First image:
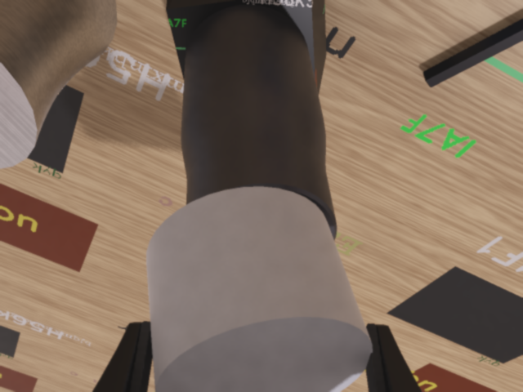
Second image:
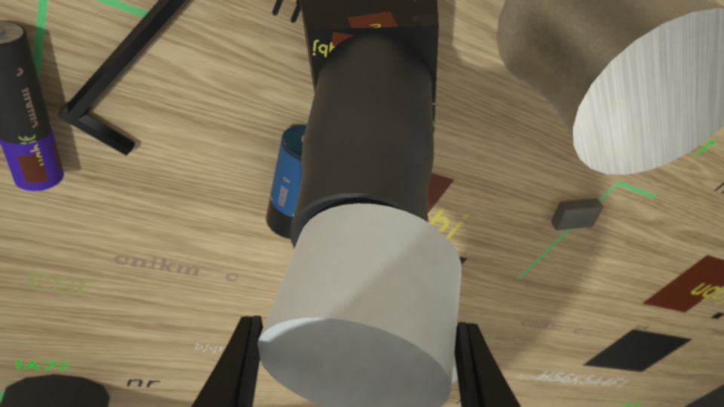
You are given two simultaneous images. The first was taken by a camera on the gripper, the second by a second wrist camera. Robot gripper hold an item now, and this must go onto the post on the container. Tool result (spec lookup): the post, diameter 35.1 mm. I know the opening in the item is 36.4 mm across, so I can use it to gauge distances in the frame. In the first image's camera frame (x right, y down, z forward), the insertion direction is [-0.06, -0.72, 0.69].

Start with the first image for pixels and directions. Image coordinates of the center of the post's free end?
(261, 239)

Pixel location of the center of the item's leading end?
(239, 250)

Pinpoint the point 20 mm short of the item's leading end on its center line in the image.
(256, 329)

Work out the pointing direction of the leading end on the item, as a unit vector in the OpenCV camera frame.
[-0.19, -0.72, 0.67]

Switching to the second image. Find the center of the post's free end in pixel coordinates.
(358, 244)

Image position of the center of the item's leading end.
(377, 262)

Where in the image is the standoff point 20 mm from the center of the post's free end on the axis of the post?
(351, 312)

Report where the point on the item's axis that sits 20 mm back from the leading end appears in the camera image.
(361, 331)

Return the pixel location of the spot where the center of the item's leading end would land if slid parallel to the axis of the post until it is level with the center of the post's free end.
(378, 249)

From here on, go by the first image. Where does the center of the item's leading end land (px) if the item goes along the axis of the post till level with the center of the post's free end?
(238, 236)

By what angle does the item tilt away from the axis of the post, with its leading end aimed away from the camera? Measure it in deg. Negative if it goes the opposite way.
-1

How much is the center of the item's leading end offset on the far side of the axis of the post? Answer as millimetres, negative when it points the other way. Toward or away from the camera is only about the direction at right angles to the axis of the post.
-1

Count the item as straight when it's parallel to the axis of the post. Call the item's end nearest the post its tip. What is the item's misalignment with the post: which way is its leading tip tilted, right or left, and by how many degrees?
Left, 8 degrees

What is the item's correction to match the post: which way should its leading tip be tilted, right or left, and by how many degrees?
Right, 8 degrees

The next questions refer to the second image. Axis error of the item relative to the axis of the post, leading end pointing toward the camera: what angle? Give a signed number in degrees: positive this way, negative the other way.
0
